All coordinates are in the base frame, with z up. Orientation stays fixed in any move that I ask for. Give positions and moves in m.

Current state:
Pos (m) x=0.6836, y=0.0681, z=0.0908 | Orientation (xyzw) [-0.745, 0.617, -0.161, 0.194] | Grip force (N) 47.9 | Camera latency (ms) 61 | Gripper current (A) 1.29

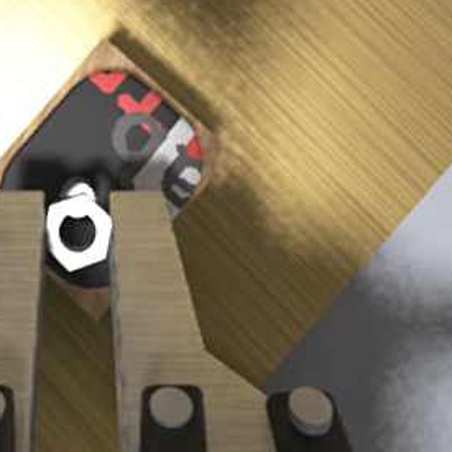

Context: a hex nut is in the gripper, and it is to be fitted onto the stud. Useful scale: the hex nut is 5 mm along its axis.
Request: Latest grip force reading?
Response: 47.9 N
